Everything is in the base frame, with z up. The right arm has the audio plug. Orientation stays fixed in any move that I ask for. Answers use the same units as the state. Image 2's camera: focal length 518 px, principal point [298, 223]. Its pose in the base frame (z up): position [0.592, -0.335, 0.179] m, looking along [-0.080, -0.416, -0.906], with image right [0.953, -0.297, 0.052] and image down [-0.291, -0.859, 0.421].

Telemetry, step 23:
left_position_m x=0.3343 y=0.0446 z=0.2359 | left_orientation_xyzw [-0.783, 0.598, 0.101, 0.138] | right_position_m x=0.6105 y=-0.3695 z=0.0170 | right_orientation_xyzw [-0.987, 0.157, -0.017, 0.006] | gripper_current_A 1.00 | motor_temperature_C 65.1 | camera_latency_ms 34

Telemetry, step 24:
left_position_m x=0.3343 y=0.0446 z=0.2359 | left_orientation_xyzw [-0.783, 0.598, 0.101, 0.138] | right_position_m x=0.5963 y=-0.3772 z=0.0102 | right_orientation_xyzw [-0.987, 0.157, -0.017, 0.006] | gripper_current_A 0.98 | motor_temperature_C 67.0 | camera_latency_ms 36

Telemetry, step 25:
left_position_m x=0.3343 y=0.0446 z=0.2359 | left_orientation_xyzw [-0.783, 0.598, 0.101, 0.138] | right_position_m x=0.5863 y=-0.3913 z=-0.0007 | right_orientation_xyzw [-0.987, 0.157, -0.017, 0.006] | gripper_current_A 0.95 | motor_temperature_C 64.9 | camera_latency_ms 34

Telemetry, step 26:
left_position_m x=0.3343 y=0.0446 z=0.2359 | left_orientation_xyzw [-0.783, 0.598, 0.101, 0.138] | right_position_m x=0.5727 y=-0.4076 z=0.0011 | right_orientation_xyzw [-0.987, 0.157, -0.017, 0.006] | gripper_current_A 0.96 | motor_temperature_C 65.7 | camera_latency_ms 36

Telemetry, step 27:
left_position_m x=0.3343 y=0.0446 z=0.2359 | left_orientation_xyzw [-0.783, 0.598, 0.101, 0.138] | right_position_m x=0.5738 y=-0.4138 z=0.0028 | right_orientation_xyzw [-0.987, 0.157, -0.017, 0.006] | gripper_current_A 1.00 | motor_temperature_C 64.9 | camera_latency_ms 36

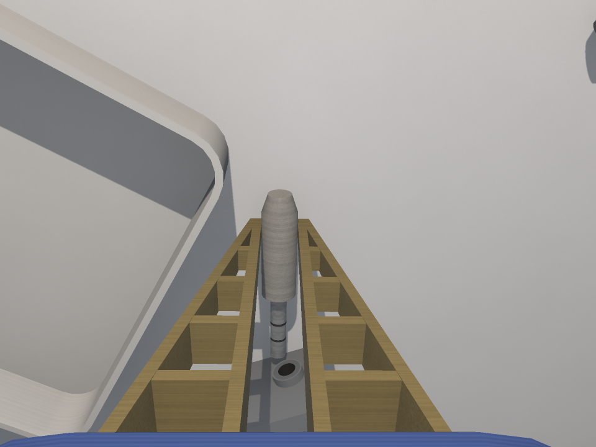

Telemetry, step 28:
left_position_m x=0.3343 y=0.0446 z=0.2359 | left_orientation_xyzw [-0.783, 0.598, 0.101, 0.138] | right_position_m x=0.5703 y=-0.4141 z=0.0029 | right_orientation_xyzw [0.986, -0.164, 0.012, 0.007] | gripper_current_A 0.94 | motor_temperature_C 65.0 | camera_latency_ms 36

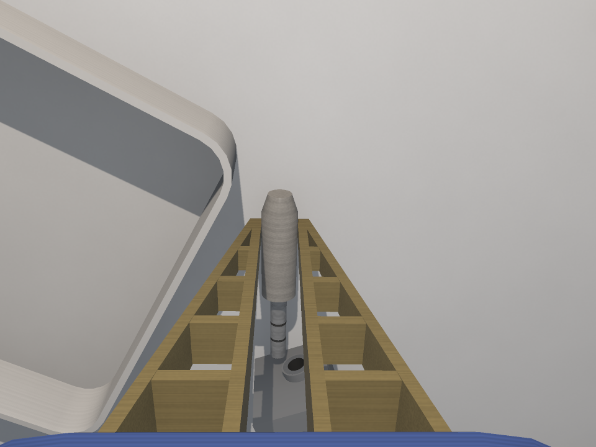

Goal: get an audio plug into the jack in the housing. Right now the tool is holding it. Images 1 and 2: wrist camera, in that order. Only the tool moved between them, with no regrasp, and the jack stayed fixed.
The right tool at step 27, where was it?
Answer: x=0.5738 y=-0.4138 z=0.0028

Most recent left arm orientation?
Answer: [-0.783, 0.598, 0.101, 0.138]
